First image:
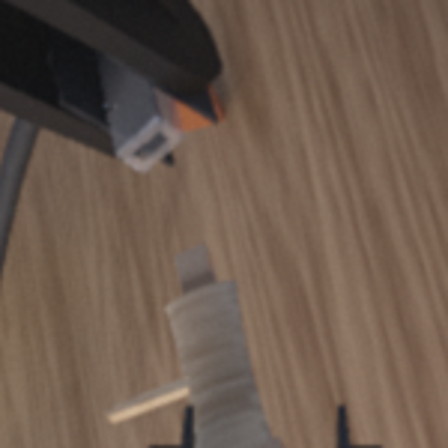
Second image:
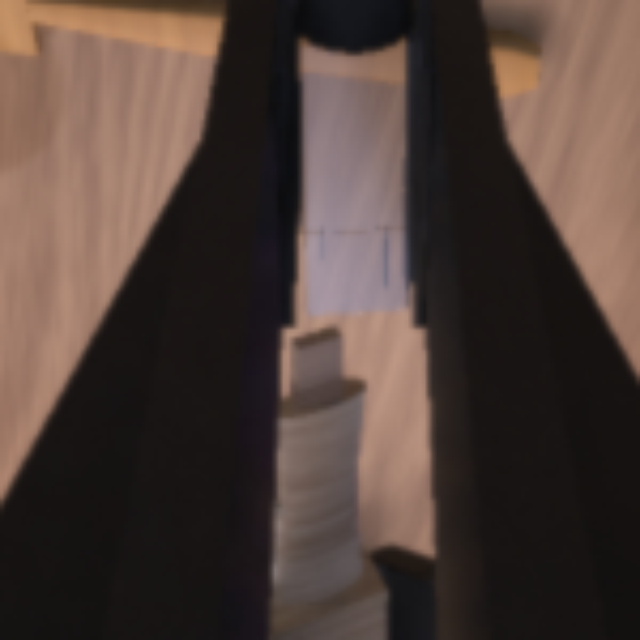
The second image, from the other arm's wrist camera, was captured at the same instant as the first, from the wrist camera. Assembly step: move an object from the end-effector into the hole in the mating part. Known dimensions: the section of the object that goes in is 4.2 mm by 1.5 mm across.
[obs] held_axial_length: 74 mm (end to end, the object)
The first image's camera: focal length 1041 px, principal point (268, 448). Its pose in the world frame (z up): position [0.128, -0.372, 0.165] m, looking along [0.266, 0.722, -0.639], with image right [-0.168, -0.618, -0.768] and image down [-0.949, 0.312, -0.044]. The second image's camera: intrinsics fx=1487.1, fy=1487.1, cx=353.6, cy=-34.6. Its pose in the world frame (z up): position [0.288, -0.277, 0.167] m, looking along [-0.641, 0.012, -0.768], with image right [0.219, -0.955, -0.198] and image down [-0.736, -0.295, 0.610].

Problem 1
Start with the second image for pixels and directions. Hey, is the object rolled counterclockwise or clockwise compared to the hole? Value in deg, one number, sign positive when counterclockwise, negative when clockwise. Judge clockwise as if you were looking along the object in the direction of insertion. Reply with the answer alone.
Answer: -20.1

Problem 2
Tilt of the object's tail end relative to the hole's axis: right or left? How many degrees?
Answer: 1.0 degrees left

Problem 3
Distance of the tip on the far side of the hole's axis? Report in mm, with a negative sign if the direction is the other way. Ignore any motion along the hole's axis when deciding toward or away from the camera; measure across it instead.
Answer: +7.2

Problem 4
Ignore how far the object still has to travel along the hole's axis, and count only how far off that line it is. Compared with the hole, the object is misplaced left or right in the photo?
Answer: Left

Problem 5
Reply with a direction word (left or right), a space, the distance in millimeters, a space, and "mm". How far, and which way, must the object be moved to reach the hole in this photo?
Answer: right 3.0 mm
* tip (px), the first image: (191, 252)
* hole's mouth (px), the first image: (150, 146)
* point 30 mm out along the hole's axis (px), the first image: (192, 334)
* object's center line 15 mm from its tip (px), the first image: (212, 348)
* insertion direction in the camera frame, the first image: [-0.21, -0.82, 0.53]
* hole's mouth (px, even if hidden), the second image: (355, 293)
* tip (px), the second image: (317, 337)
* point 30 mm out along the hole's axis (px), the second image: (356, 559)
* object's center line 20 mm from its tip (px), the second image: (317, 501)
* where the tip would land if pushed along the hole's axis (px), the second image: (314, 230)
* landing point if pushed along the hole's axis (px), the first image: (176, 188)

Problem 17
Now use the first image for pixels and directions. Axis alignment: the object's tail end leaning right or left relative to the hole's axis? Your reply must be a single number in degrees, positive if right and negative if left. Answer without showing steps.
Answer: -0.6
